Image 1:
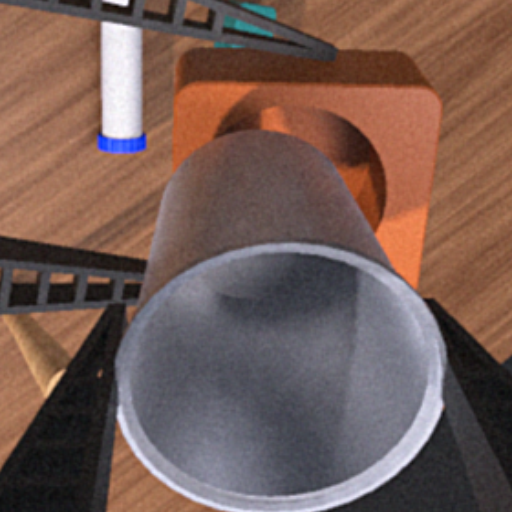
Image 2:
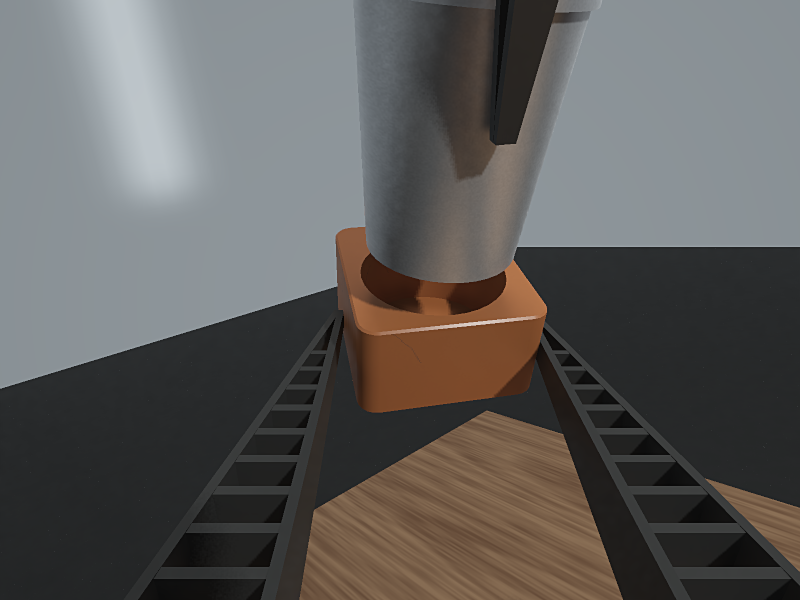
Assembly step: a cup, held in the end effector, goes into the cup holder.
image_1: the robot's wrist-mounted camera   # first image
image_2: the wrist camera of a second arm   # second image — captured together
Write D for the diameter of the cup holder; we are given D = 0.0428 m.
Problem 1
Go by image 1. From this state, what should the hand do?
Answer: Tilt the cup's back end 2° to the near side, pivoting on its leading end. Move the cup 8.1 mm right and 3.3 mm to the far side. Then guide it straight in.
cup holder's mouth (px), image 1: (289, 199)
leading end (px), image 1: (254, 219)
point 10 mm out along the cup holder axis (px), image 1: (293, 217)
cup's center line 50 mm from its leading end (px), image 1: (274, 353)
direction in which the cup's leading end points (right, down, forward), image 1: [0.00, -0.51, 0.86]
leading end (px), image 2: (439, 243)
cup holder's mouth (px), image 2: (433, 271)
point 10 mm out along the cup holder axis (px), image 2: (435, 241)
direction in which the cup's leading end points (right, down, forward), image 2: [-0.07, 0.82, 0.56]
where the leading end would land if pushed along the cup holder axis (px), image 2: (435, 288)
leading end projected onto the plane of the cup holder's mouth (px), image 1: (250, 192)
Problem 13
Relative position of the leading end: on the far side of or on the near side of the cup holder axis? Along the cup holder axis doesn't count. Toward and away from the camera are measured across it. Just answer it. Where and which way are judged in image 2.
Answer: near side
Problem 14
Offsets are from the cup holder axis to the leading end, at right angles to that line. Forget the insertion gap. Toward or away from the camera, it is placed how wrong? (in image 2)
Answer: Too much toward the camera
